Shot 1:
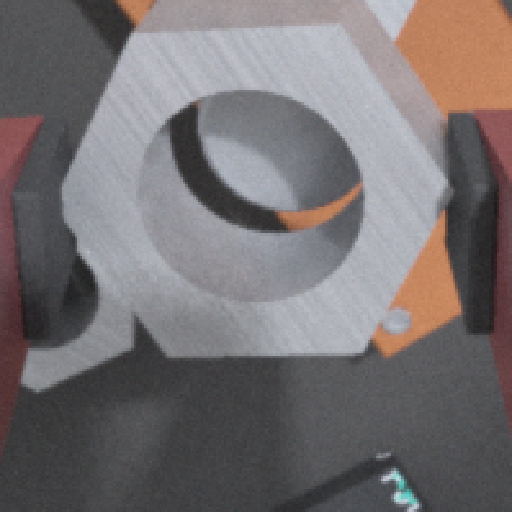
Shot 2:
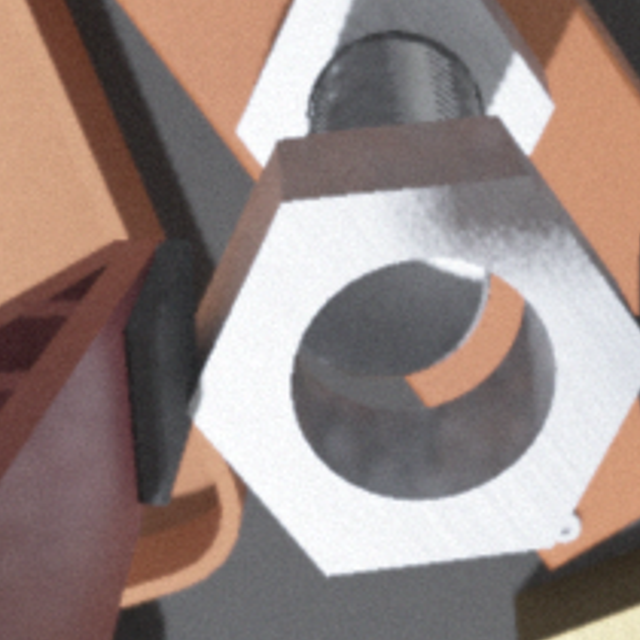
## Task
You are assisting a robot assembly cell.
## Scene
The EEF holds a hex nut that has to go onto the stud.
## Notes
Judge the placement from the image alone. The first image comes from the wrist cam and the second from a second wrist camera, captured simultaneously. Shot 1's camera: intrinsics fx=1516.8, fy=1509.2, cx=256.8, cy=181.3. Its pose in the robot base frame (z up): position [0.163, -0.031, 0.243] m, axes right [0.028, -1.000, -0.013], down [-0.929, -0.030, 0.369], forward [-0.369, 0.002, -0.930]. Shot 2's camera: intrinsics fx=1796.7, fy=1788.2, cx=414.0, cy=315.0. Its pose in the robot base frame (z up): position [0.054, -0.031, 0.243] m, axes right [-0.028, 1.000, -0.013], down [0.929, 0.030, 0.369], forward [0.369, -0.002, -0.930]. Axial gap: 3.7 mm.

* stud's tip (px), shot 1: [291, 129]
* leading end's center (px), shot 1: [271, 138]
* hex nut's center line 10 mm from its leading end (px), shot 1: [259, 172]
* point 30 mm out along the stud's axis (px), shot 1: [294, 247]
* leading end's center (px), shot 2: [404, 301]
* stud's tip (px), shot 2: [380, 282]
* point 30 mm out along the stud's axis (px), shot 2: [368, 426]
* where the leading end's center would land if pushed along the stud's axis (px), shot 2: [404, 286]
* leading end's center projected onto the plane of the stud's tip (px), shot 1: [271, 126]
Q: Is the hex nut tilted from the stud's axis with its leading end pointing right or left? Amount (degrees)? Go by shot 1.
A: 6° right
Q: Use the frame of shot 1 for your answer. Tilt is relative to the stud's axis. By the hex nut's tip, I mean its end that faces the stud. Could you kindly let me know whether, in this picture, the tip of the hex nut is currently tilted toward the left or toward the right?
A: The tip is tilted toward the right.
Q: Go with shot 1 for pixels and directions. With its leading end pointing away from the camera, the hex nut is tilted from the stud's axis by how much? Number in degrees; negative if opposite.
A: 1
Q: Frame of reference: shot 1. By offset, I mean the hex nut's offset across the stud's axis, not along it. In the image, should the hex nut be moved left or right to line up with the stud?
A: Right
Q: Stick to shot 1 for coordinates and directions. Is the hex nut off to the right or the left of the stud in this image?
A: The left
